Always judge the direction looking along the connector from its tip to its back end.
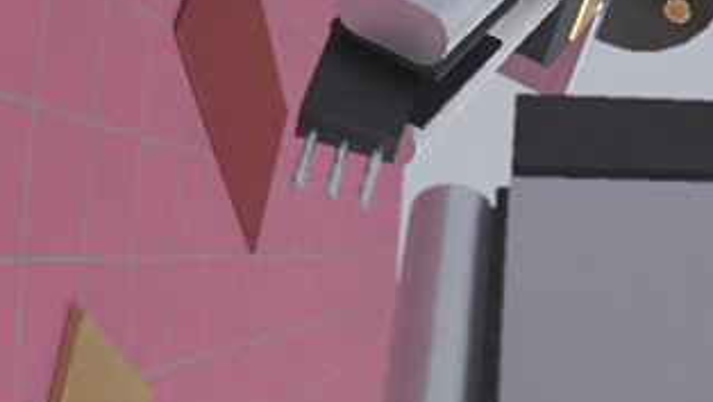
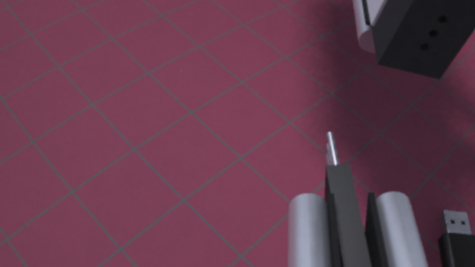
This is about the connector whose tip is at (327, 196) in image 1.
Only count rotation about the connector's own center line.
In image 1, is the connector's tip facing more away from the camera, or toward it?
toward
